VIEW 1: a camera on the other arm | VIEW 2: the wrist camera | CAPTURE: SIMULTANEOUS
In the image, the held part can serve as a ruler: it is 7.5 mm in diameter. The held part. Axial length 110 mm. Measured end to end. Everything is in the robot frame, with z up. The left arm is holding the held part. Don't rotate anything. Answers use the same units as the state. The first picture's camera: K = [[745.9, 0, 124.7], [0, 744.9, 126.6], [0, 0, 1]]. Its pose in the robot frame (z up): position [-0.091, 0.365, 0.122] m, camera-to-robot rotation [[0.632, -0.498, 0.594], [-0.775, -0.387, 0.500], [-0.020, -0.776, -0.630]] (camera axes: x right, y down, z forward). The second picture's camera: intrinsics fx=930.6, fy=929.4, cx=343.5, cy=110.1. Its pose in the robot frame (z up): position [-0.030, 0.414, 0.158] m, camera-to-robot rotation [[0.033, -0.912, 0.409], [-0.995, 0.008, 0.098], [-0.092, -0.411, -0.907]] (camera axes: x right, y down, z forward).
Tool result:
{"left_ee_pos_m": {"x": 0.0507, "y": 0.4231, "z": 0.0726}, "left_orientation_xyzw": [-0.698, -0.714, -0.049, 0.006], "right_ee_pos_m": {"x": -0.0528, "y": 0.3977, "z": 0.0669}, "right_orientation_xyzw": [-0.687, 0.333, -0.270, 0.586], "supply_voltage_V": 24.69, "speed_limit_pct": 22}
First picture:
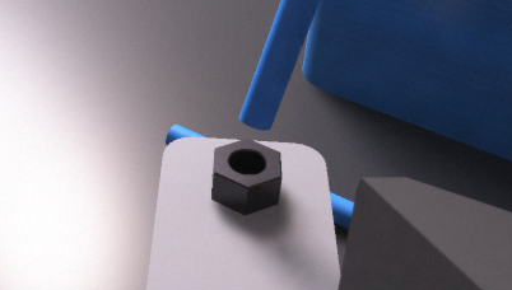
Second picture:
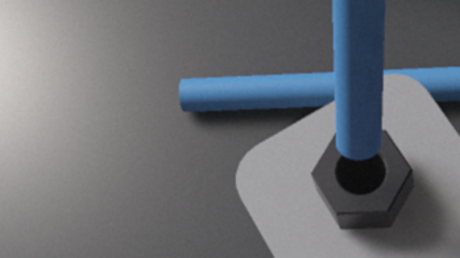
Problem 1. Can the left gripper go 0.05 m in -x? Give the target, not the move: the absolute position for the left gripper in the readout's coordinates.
{"x": 0.0007, "y": 0.4231, "z": 0.0726}

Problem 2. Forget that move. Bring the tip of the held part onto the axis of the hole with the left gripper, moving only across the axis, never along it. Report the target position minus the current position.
{"x": -0.0006, "y": 0.0005, "z": 0.0000}
